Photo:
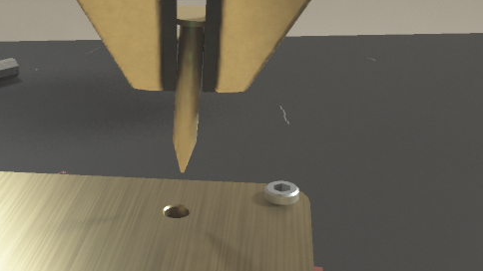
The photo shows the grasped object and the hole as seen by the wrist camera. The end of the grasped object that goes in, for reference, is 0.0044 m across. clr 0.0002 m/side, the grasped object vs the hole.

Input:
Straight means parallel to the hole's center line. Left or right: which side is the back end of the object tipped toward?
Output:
Right
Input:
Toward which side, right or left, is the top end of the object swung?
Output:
right
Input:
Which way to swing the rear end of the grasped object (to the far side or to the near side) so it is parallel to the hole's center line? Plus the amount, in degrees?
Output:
far side, 2.2 degrees
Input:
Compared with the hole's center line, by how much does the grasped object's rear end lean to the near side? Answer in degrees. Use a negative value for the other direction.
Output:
2.2
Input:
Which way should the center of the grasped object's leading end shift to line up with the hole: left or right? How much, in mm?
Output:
left, 1.2 mm
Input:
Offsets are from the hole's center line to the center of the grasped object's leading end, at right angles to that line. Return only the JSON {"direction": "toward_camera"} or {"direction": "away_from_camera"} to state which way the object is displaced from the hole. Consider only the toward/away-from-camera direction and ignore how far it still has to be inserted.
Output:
{"direction": "away_from_camera"}
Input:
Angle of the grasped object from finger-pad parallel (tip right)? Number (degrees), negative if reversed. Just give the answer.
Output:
-2.2
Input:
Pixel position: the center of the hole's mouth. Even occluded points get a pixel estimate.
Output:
(176, 211)
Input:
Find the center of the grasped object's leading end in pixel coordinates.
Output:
(182, 171)
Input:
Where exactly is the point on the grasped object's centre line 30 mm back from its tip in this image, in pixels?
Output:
(192, 17)
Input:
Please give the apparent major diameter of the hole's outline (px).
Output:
25 px
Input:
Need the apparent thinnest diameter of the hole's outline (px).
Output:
12 px
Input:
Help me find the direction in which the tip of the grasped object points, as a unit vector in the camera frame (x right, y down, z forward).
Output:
[-0.06, 0.90, 0.43]
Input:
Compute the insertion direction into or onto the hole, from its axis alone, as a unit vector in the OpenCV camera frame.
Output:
[0.01, 0.92, 0.40]
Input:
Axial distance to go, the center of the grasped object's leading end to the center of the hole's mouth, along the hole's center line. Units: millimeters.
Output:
7.5 mm
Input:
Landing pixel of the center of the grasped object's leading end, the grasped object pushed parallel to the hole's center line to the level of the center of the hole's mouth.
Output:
(182, 206)
